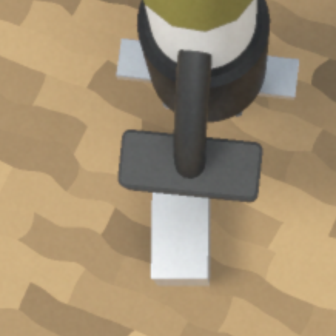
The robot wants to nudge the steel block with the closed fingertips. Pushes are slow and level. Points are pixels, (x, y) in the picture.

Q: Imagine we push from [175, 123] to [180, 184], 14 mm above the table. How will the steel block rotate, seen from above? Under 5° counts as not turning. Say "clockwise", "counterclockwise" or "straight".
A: straight
